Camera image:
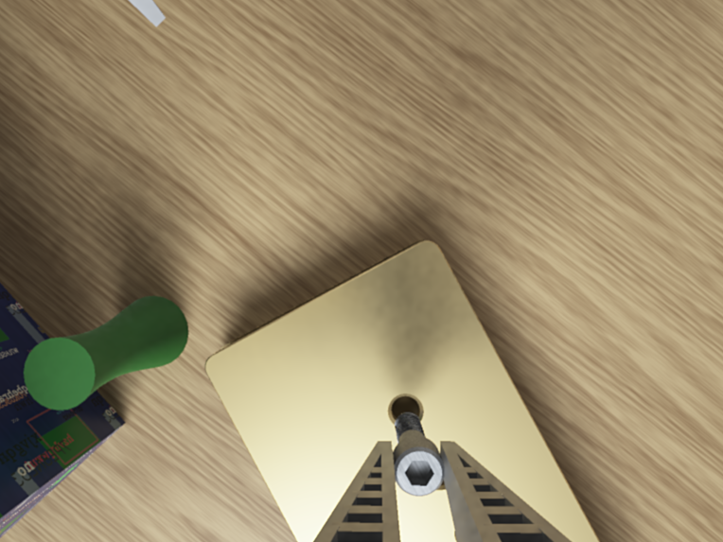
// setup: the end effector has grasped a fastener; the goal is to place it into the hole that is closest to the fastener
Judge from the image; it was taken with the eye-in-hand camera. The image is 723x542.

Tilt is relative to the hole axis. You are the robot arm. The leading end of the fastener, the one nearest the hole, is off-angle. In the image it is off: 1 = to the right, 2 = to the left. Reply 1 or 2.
2

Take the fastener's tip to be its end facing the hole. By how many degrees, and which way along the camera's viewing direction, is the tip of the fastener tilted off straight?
3° toward the camera

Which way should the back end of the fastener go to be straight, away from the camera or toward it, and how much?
Toward the camera, 3 degrees.
